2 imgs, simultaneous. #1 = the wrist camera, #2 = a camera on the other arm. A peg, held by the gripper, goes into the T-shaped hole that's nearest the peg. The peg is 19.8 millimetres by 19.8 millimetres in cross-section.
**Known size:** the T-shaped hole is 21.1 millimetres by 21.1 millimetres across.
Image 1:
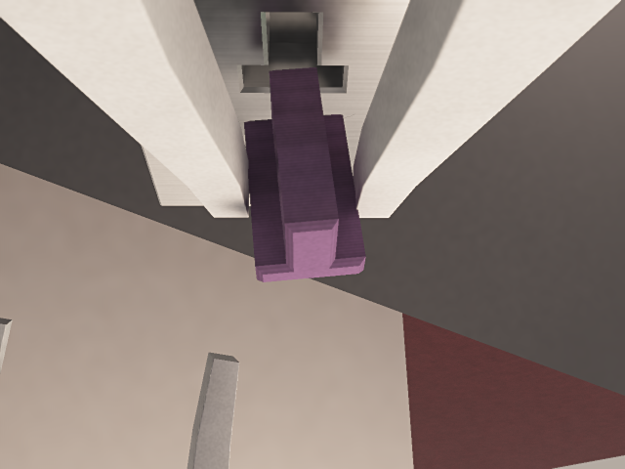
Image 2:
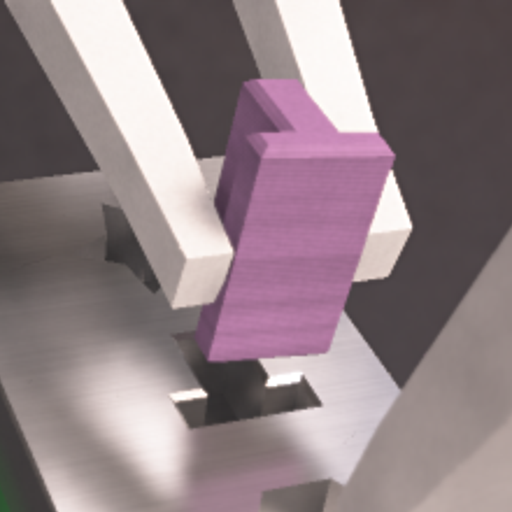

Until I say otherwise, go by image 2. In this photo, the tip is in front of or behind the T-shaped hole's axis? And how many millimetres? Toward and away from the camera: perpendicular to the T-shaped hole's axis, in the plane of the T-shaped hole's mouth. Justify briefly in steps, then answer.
Image 2: tip at [241, 323], T-shaped hole at [229, 372]
Image 1: tip at [292, 99], T-shaped hole at [292, 55]
Let g be the gap along the axis, d the offset away from image 2's camera, and s the offset to the right in image 2
s ≈ 0.7 mm
In image 2 it looks 7.5 mm out along the axis: 0.79 g + 0.61 d = 7.5
In image 1 it looks 8.3 mm out along the axis: 0.73 g - 0.61 d + 0.31 s = 8.3
Solving: g = 10.3 mm, d = -1.0 mm
Answer: in front, 1.0 mm

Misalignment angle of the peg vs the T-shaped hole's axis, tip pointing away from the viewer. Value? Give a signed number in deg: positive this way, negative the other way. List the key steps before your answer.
If it were straight, the peg would be seen about 54° from end-on
It's seen about 57° from end-on
Its rear end leans 57 - 54 = 3° away from the viewer, so its tip points toward the viewer
Answer: -3

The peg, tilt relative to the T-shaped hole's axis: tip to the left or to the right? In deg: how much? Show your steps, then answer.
Tip at [241, 323]
30 mm back along its center line: [293, 141]
If it were straight, that would be at [272, 141]
The difference has a component of 20.4 px to the right
At about 7.35 px/mm, that's 20.4 / 7.35 = 2.8 mm
Its rear end leans asin(2.8 / 30) = 5° that way, so its tip points to the left
Answer: left, 5°

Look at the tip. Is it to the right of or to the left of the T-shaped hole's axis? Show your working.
Tip at [241, 323], T-shaped hole at [229, 372]
Gap along the axis ≈ 10.2 mm
Pushed straight in, it lands at [232, 377]
Its miss has a component of 4.4 px to the right
Scale that way ≈ 6.33 px/mm
Offset = 4.4 / 6.33 = 0.7 mm
Answer: right
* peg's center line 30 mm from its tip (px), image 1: [309, 233]
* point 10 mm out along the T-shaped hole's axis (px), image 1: [292, 94]
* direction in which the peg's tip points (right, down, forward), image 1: [-0.11, -0.87, 0.48]
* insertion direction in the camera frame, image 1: [-0.01, -0.87, 0.49]
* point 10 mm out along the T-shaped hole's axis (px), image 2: [237, 320]
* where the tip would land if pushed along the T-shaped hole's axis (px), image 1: [293, 60]
